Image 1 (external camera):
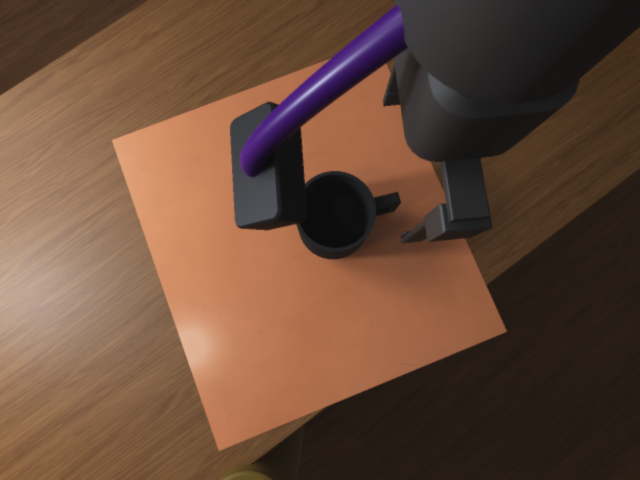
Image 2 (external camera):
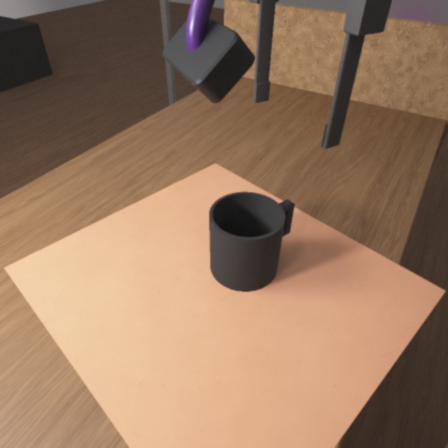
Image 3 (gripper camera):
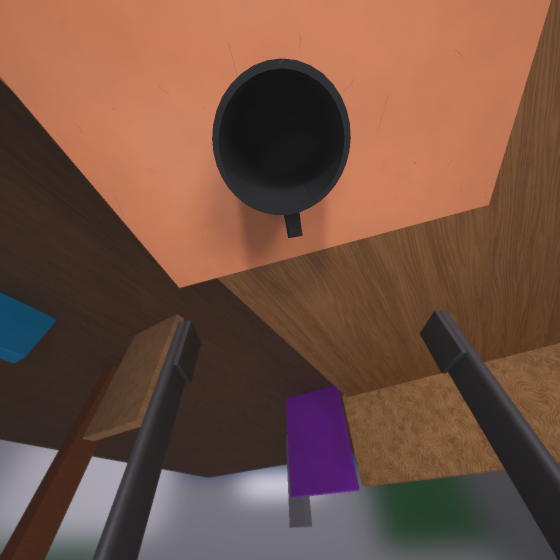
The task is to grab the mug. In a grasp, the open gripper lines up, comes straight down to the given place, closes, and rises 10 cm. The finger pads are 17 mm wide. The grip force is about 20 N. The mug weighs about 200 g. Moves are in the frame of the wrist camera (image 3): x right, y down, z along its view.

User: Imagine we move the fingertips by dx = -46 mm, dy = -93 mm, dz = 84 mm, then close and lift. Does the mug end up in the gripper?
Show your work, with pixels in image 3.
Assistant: Open fingertips: [176, 193] and [304, 188]
Their height above the table: 40 mm
Way in: a finger hits the mug at [311, 207].
Answer: No.
